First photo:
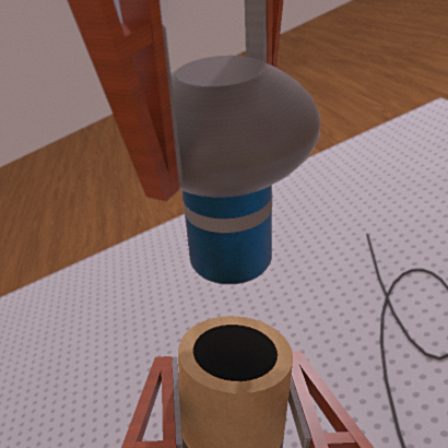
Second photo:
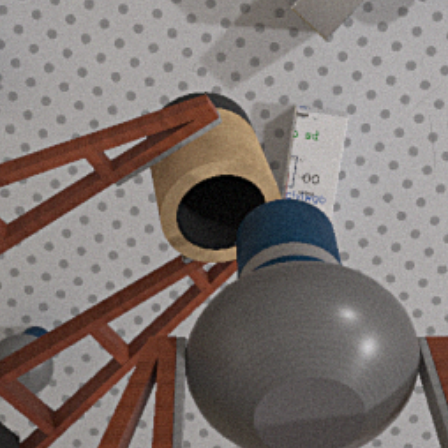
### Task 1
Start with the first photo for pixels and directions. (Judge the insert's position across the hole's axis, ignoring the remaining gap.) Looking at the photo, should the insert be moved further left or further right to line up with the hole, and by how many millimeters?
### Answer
Further right, 1.8 mm
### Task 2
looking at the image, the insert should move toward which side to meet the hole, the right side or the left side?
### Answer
the right side
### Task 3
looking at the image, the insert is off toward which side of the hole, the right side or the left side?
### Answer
the left side
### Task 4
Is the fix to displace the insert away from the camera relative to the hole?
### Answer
No
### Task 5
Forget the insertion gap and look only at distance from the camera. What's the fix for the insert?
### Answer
Move it toward the camera.
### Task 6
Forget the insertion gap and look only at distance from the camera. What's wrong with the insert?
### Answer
Too far from the camera.
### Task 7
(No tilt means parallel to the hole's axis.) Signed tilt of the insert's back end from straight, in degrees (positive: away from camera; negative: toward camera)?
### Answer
-8°
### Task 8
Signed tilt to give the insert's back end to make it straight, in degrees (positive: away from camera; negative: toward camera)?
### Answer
+8°
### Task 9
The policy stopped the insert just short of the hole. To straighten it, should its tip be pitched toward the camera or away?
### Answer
Its tip should be pitched toward the camera.
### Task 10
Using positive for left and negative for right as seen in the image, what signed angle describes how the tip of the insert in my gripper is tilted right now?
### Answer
-4°
